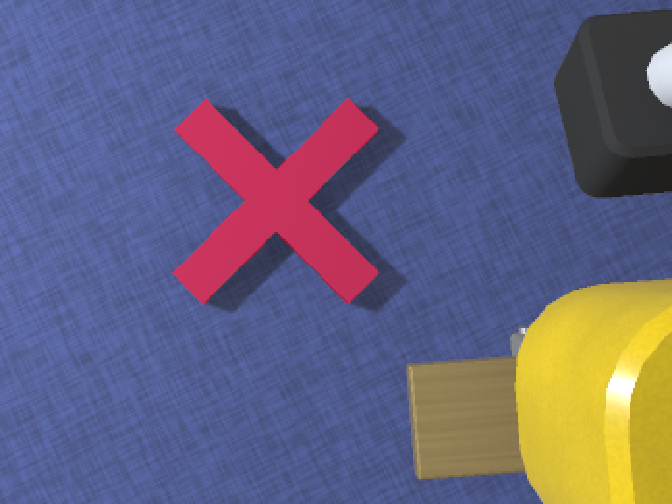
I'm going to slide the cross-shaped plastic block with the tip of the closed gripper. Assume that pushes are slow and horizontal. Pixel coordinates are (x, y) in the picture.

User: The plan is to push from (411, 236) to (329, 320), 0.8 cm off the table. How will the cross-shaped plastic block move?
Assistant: It slides, and turns clockwise by about 30° (seen from above).
